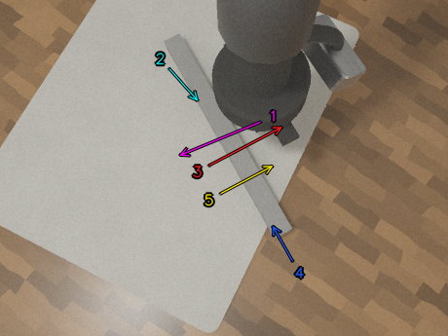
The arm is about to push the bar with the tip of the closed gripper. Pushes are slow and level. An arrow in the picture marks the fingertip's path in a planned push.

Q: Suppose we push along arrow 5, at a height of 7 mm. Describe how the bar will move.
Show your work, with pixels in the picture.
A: The push goes from [220, 193] to [271, 166].
In the picture, it goes mostly right.
The center of mass is at [225, 132].
The push's line passes below the center of mass.
Pushing right, below the center of mass, turns it counterclockwise.
Answer: It slides, and turns counterclockwise by about 15° (seen from above).
